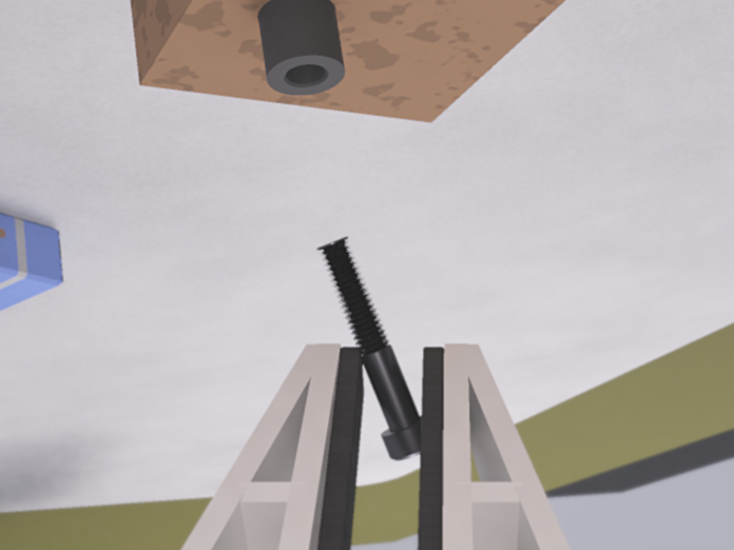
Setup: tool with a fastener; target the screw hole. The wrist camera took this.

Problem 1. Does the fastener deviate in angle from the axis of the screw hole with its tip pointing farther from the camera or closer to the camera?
Closer
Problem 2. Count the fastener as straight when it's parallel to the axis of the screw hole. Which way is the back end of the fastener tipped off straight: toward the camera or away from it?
The back end is tipped away from the camera.
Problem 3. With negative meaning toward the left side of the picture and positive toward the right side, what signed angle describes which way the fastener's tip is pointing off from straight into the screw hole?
-13.4°
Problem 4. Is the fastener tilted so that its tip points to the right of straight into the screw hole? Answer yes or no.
no
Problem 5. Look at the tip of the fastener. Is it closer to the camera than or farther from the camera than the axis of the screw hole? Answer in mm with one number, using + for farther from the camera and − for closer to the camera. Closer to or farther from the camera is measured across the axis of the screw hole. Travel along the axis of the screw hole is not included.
0.0
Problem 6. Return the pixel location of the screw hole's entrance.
(306, 76)
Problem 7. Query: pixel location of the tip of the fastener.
(331, 242)
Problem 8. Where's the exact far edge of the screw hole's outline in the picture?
(307, 85)
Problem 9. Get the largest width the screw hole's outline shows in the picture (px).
40
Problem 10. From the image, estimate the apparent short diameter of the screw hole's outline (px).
20
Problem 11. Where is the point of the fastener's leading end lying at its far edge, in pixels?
(330, 242)
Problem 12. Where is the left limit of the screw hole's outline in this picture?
(286, 78)
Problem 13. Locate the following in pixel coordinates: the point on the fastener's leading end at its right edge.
(348, 235)
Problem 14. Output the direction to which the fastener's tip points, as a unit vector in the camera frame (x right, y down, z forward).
[-0.36, -0.92, -0.13]
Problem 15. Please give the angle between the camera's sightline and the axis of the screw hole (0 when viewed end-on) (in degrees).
61.0
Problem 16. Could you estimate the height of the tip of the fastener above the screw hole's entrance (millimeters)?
15.7
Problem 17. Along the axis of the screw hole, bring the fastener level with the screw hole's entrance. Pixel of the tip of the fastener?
(307, 76)
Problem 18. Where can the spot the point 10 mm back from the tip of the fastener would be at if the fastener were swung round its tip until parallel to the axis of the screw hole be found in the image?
(348, 354)
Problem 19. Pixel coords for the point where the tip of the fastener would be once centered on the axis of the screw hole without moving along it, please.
(330, 241)
